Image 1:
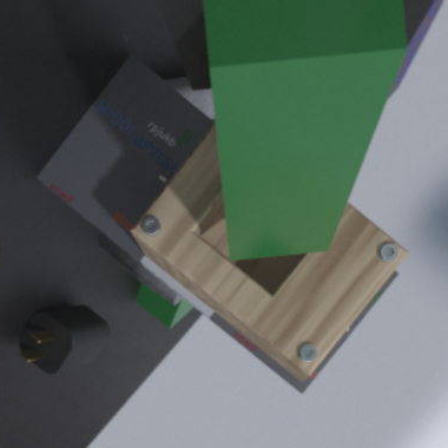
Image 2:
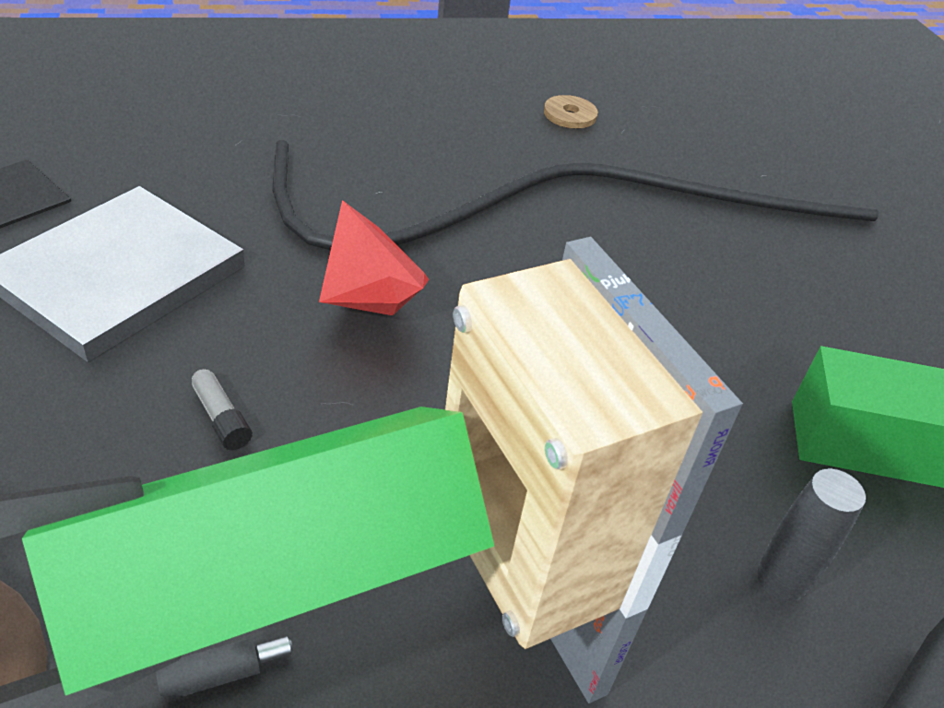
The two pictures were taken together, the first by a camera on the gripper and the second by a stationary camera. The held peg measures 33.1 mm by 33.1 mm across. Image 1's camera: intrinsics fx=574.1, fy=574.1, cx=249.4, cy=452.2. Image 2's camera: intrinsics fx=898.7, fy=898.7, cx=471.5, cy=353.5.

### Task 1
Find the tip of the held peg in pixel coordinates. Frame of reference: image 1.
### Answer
(274, 206)
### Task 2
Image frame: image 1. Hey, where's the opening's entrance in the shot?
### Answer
(264, 222)
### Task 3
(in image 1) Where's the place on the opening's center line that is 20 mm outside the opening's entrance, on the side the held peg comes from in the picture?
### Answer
(266, 200)
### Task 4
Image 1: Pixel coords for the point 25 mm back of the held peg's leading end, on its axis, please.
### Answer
(278, 169)
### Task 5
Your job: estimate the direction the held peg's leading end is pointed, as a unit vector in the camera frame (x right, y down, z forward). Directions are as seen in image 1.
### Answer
[0.00, 0.00, 1.00]
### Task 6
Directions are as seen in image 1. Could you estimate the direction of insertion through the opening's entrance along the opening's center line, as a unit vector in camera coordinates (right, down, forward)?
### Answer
[0.00, -0.05, 1.00]
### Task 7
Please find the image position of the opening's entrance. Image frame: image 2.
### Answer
(482, 480)
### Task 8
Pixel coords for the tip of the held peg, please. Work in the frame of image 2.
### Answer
(455, 472)
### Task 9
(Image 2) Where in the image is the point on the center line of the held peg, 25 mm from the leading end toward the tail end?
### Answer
(362, 501)
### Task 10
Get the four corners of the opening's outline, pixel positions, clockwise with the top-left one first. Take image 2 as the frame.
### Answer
(459, 386), (525, 489), (505, 572), (447, 472)
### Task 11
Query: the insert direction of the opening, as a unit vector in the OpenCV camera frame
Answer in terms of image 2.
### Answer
[0.89, -0.25, 0.39]
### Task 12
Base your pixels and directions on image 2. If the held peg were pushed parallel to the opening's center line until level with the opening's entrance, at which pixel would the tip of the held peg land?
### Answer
(474, 465)
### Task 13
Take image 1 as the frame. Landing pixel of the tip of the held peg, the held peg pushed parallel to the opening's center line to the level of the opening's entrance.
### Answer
(273, 212)
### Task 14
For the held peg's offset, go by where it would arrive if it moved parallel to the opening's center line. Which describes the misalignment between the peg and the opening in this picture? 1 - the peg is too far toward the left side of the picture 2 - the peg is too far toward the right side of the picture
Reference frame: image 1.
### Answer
2
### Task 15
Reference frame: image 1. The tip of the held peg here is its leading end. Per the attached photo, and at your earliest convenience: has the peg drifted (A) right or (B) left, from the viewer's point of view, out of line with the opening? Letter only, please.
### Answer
A
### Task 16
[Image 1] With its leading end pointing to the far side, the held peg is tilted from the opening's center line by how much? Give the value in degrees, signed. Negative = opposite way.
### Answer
-3
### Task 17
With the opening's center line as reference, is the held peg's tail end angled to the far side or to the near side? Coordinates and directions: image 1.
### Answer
Far side
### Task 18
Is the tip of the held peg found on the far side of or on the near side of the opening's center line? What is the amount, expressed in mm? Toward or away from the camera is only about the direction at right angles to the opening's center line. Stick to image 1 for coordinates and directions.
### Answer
Far side, 3.7 mm
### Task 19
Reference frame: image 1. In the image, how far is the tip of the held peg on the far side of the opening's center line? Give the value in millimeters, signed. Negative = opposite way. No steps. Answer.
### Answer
3.7
